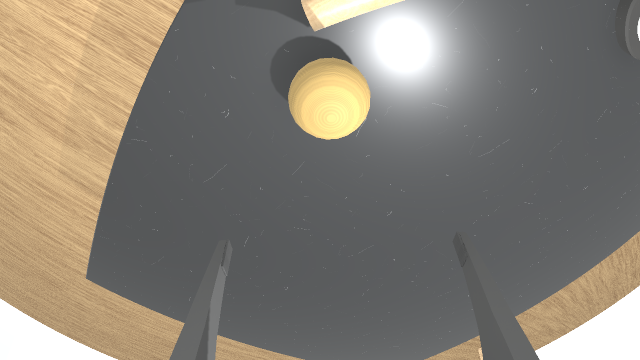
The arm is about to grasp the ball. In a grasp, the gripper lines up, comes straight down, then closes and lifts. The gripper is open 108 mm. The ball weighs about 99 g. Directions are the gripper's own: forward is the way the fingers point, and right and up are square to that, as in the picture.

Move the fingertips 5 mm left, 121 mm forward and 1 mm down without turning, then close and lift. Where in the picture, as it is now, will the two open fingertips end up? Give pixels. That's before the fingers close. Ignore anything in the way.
(256, 118) and (397, 115)

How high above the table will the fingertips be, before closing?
64 mm

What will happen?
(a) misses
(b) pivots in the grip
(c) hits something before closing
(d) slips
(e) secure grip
d

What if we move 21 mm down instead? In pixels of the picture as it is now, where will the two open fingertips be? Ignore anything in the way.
(239, 268) and (443, 261)

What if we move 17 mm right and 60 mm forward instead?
(276, 165) and (449, 161)
